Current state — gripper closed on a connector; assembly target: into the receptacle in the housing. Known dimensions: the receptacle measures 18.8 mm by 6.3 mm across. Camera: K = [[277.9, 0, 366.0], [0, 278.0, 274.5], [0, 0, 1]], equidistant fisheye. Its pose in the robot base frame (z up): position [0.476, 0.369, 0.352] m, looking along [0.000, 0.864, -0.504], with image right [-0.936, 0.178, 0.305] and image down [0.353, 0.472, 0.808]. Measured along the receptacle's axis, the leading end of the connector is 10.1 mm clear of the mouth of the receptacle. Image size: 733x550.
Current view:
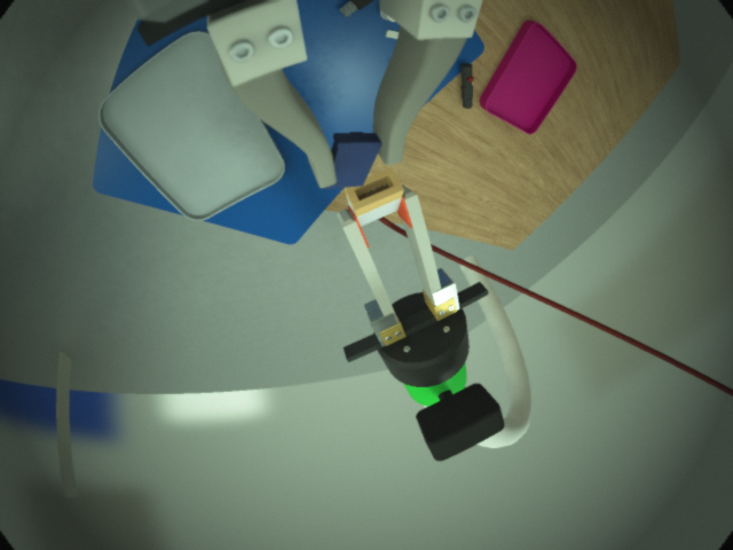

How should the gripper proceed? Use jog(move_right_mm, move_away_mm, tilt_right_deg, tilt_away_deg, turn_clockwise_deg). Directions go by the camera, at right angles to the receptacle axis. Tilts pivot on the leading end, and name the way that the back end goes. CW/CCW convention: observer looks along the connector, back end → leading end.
jog(14.2, -0.3, -20, -18, -8)
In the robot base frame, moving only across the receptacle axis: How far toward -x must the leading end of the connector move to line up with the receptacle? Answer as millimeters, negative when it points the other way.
14
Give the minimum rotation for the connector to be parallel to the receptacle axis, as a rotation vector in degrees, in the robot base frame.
[-12, 11, 22]
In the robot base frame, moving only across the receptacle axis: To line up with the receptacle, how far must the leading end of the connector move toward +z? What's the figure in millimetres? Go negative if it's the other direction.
3
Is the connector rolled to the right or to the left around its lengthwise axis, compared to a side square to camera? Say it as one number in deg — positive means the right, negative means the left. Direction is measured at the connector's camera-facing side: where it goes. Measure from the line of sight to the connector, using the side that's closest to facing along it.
32
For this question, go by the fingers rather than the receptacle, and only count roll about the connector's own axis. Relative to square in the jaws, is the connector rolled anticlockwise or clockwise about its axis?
clockwise
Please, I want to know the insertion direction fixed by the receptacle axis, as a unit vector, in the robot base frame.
[0.00, 0.89, -0.45]
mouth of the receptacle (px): (374, 188)
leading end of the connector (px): (343, 183)
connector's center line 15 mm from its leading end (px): (351, 160)
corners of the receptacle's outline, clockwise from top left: (354, 190), (388, 175), (394, 186), (359, 201)
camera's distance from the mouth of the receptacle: 13.9 cm
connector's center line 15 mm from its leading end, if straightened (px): (339, 169)
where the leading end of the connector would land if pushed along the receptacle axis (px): (345, 191)
